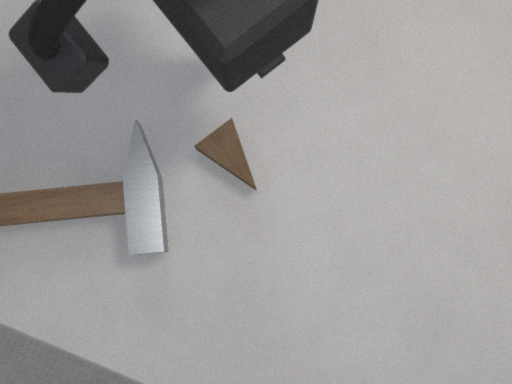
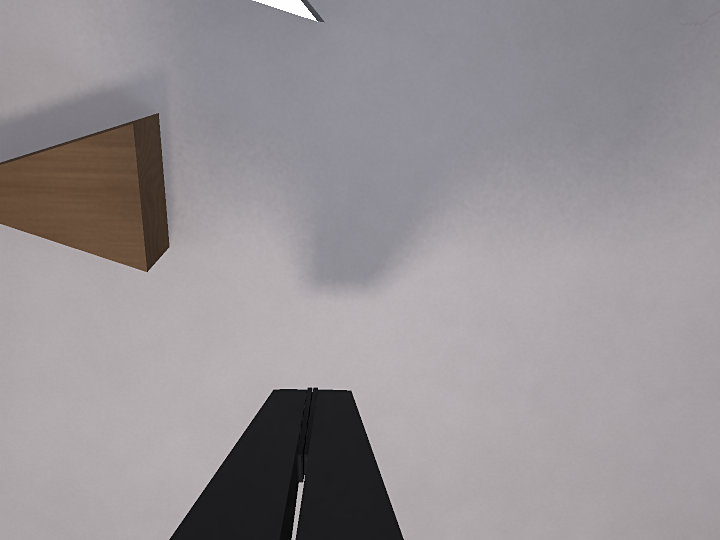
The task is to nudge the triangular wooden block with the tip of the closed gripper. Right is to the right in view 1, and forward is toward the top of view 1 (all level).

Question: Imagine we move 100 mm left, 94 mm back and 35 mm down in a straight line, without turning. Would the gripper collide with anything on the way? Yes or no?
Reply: Yes
